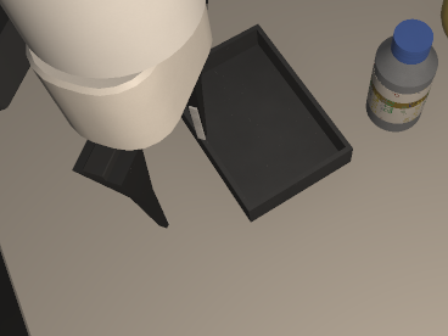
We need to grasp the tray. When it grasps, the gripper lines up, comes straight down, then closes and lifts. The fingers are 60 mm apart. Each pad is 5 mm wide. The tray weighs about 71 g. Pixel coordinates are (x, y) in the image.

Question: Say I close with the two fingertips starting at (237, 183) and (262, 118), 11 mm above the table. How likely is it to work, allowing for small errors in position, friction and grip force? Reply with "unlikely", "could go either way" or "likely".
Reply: unlikely
